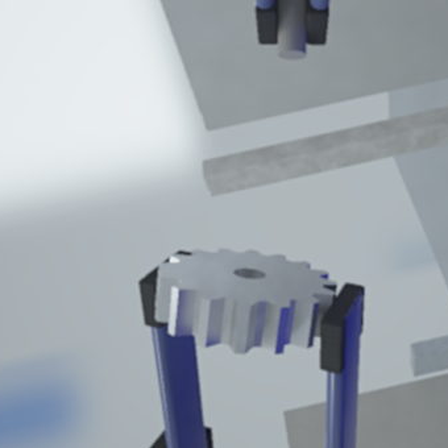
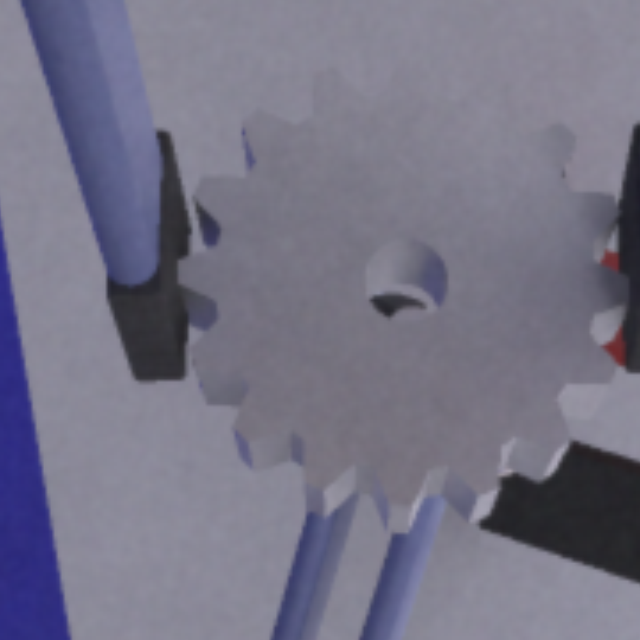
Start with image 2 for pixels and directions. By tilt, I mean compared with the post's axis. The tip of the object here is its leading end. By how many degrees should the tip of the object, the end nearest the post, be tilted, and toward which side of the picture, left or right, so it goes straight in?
11° to the right
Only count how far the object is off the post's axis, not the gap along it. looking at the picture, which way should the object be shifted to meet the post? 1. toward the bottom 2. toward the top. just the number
2
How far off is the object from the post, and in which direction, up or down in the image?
10 mm down
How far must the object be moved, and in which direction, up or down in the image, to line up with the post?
10 mm up
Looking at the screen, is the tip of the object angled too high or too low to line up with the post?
Too low
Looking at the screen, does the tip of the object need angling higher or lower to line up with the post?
Higher
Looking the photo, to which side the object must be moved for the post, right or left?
Left
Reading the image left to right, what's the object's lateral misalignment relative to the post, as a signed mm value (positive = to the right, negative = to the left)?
+8 mm
